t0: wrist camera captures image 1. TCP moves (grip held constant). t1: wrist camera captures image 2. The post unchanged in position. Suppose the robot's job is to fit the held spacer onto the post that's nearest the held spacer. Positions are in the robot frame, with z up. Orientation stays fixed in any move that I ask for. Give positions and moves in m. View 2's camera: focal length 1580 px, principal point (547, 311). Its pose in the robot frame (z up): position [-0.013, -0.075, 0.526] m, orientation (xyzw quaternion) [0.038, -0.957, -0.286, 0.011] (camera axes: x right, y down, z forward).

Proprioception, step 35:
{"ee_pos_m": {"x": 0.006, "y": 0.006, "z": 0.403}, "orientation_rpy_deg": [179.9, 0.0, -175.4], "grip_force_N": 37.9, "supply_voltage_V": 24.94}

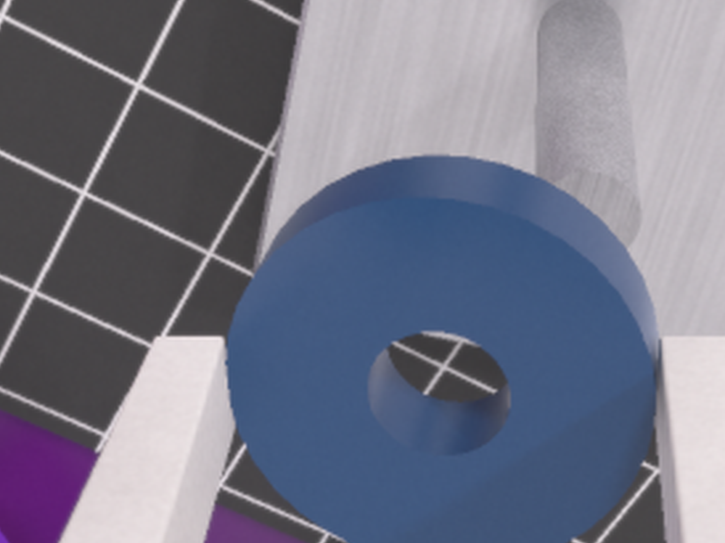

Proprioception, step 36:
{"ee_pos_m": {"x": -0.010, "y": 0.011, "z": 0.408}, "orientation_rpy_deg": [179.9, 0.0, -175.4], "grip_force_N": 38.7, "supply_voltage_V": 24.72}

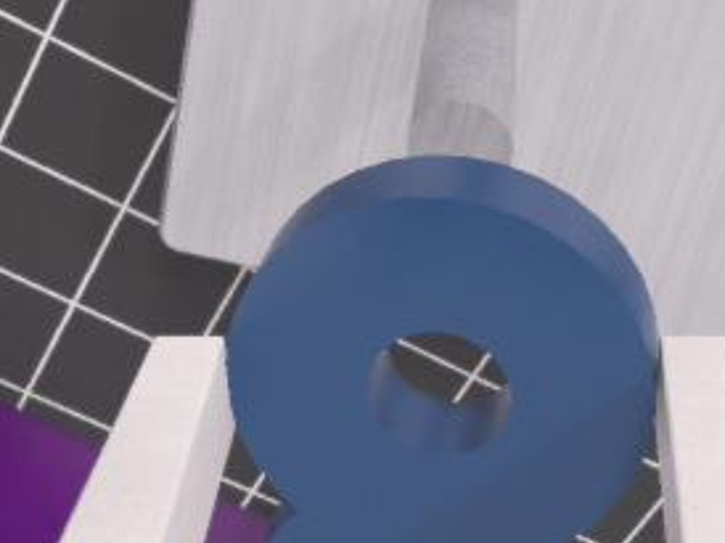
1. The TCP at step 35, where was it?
{"x": 0.006, "y": 0.006, "z": 0.403}
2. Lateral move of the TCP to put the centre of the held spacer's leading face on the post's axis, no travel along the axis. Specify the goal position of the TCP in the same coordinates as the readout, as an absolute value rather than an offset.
{"x": -0.009, "y": 0.012, "z": 0.408}
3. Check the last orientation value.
[179.9, 0.0, -175.4]
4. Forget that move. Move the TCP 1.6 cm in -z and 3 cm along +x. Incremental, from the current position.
{"x": 0.030, "y": 0.000, "z": -0.016}
